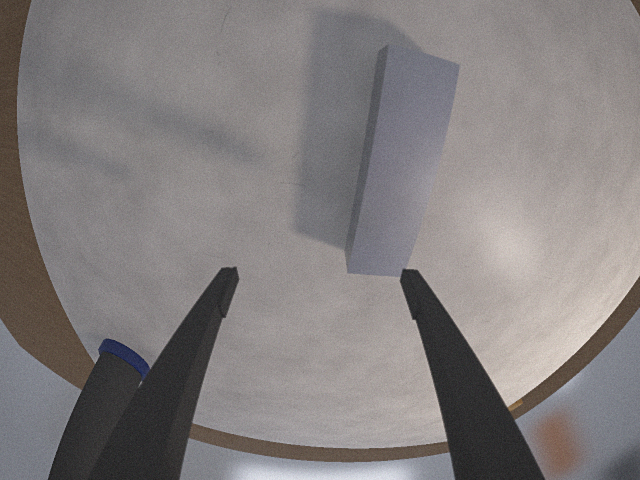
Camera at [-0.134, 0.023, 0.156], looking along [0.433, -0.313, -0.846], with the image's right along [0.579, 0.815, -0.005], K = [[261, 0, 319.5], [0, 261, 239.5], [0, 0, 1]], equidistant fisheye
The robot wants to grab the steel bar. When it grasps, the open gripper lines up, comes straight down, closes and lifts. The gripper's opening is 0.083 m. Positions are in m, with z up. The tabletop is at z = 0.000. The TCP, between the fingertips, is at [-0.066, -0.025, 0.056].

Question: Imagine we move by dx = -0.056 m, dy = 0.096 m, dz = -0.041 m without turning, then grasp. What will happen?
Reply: It swings in the fingers, since they grip too far from its center of mass.

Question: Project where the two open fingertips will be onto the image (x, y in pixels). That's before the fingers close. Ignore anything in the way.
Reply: [328, 58] and [474, 79]

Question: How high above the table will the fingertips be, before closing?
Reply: 0.015 m
